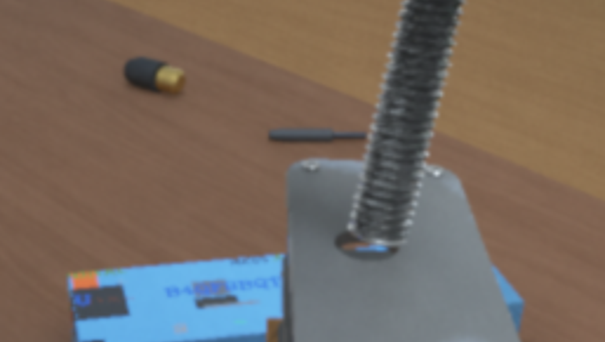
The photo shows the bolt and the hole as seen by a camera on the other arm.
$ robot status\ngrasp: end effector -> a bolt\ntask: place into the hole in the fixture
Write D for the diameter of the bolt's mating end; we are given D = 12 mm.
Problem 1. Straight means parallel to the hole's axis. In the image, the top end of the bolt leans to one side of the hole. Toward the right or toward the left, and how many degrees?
Toward the right, 7°
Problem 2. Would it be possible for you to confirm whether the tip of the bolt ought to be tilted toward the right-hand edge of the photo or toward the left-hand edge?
It ought to be tilted toward the right-hand edge.
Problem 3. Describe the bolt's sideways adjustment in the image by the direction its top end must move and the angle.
Left, 7°
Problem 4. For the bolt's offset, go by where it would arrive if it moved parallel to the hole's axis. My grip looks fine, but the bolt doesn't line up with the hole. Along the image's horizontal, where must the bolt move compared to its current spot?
To the left of it.
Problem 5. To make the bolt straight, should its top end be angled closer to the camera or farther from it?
It should be angled closer to the camera.
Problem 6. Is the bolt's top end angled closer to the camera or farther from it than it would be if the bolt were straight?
It's angled farther from the camera.
